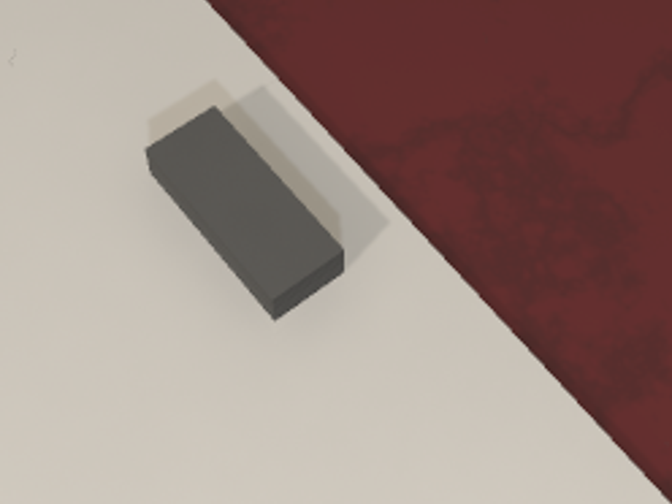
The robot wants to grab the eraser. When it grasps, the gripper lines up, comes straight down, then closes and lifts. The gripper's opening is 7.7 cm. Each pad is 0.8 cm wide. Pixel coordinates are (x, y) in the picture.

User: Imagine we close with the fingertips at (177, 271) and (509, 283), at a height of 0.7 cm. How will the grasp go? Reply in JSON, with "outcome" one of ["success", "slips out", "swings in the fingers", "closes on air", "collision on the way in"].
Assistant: {"outcome": "slips out"}
